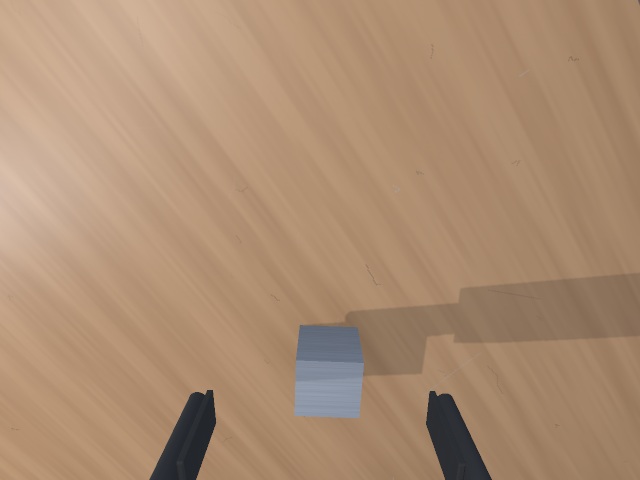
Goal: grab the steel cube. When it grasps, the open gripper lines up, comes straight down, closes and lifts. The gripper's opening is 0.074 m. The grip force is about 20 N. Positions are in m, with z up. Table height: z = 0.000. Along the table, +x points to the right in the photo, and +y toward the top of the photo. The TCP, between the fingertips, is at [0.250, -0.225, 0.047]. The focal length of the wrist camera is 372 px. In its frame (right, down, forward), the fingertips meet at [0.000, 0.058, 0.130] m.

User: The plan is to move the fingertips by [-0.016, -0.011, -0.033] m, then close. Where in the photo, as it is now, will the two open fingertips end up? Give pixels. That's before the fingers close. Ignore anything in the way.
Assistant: [201, 371] and [368, 371]

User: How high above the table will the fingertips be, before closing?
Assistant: 0.014 m

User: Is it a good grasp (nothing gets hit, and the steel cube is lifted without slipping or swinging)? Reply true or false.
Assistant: true
